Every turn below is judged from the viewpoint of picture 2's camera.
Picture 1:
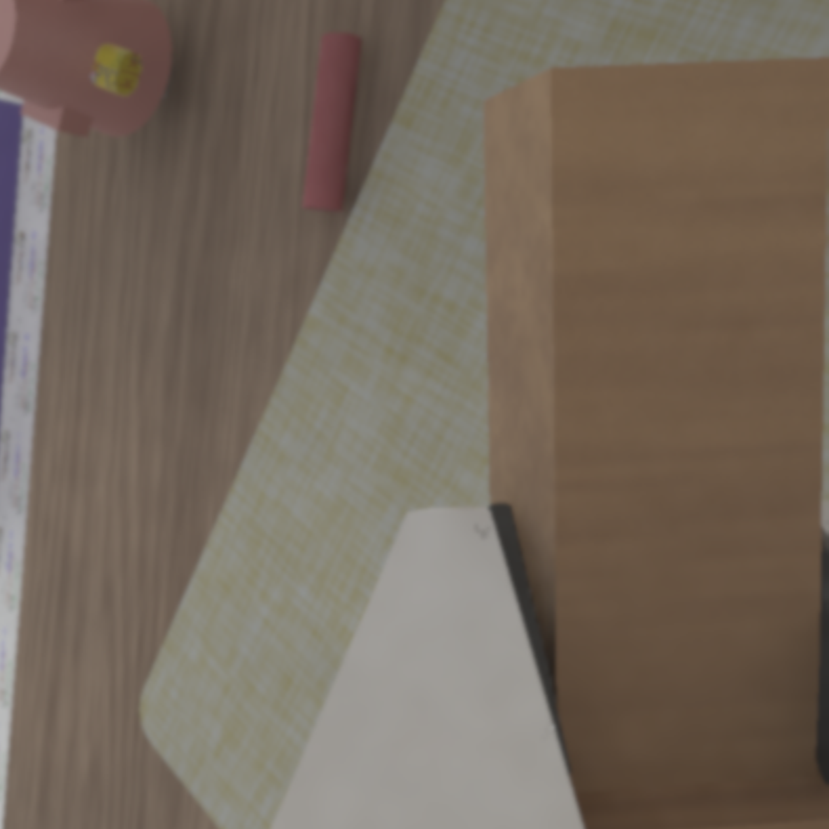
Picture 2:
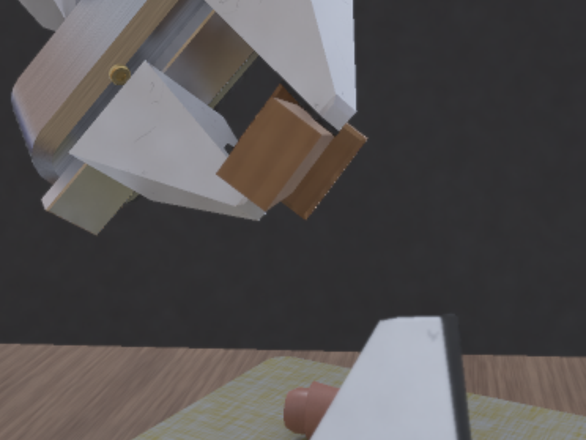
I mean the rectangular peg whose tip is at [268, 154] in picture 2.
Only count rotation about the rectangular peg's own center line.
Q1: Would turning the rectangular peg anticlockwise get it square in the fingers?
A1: no
